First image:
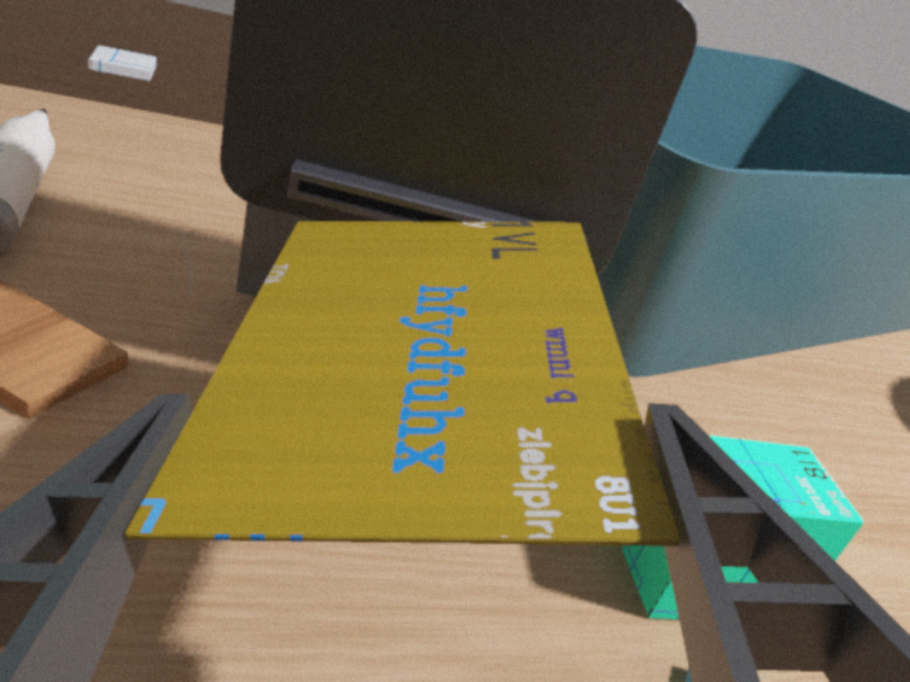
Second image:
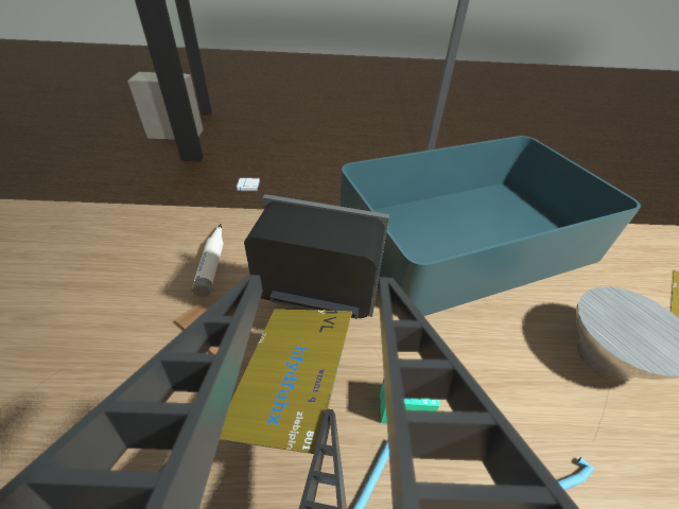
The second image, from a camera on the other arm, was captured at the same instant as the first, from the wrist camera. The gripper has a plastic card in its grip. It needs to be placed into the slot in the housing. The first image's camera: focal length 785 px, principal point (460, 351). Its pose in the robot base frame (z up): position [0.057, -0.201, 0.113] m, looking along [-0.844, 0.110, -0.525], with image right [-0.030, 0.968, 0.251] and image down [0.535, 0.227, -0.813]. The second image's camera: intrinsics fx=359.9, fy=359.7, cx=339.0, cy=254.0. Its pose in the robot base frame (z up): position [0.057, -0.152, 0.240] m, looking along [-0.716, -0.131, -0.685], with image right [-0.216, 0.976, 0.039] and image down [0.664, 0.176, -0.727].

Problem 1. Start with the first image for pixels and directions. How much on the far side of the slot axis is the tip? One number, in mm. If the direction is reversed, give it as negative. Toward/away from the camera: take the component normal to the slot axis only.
-0.6

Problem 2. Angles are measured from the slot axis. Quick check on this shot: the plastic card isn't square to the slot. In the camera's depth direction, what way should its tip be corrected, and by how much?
Toward the camera, 2°

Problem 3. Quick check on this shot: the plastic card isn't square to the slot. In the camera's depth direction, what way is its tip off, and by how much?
Away from the camera, 2°

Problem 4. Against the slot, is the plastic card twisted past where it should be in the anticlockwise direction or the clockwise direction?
anticlockwise

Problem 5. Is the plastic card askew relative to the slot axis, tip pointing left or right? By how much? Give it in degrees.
0°

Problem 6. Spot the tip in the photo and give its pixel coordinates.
(438, 223)

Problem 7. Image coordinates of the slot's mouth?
(438, 221)

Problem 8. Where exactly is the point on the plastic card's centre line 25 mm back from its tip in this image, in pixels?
(432, 278)

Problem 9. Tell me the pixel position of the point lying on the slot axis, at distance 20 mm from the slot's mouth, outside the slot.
(432, 267)

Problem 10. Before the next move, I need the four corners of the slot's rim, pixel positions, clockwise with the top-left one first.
(298, 179), (576, 250), (572, 261), (296, 192)

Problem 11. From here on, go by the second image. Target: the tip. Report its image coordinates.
(312, 310)

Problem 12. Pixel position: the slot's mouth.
(313, 307)

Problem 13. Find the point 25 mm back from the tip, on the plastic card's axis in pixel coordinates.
(300, 341)

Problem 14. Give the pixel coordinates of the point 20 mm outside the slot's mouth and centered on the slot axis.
(304, 332)

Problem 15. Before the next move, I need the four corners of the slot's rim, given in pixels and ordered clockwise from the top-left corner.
(272, 298), (354, 315), (354, 317), (272, 300)

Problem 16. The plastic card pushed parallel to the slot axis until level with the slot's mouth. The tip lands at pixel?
(313, 307)

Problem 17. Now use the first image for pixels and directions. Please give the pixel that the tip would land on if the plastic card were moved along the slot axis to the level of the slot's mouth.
(439, 218)
